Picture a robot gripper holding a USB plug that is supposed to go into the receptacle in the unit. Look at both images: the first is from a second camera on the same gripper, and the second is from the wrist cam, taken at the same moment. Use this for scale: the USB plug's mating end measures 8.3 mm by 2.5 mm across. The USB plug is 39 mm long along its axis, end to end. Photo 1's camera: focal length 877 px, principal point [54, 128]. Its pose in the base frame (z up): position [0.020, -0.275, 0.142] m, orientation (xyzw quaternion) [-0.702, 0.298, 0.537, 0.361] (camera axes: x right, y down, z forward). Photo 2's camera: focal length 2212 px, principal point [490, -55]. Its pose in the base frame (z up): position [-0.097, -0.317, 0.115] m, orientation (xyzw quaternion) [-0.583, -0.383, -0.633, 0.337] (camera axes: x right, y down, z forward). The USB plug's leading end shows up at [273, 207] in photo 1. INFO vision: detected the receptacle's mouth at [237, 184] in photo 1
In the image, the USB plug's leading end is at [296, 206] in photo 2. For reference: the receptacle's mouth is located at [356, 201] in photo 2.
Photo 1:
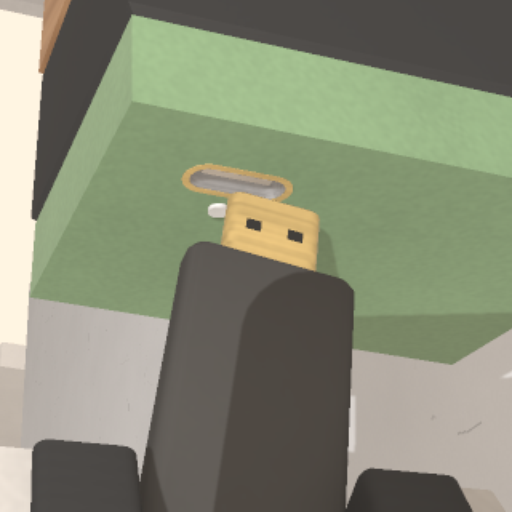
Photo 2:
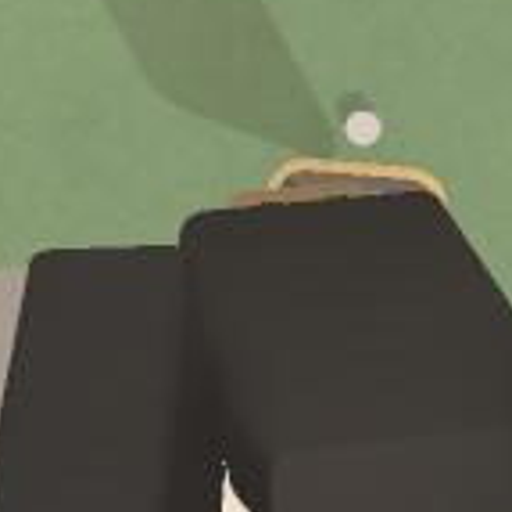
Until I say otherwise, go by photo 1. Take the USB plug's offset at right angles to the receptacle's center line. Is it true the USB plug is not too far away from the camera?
No
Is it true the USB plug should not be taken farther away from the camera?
Yes
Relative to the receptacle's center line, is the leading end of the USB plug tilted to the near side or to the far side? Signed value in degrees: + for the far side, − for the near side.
5
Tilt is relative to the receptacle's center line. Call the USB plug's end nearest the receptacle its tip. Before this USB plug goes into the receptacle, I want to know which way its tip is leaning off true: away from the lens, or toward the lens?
Away from the lens
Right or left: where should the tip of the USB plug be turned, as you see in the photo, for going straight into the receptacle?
left
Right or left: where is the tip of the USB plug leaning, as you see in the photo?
right
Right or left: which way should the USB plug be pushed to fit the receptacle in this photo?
It should be pushed to the left.
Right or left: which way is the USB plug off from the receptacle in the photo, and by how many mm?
Right, 3.0 mm
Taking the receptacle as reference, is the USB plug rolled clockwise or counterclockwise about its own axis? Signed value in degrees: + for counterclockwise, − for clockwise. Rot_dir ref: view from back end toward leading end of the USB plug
8
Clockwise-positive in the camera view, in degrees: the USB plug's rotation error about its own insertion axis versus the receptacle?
-8°
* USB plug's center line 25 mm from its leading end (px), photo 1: [241, 485]
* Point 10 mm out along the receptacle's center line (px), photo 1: [246, 284]
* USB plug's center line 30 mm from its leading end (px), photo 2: [383, 403]
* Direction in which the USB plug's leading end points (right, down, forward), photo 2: [-0.21, -0.17, 0.96]
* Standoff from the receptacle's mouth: 1.8 mm
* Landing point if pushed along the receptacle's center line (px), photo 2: [299, 197]
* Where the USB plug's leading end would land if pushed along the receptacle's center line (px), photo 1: [271, 190]
